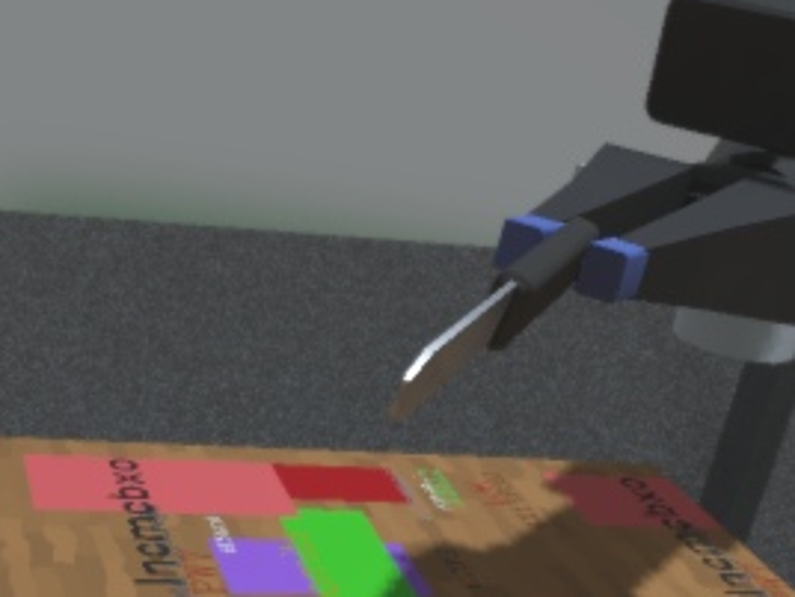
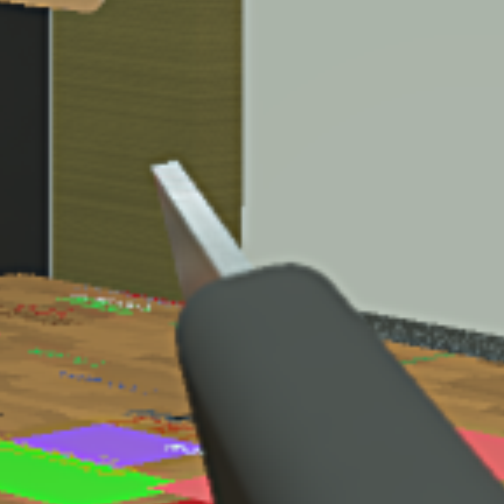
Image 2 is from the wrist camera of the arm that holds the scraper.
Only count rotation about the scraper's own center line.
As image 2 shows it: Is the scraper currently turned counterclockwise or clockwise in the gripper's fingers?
counterclockwise
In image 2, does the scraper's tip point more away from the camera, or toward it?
away
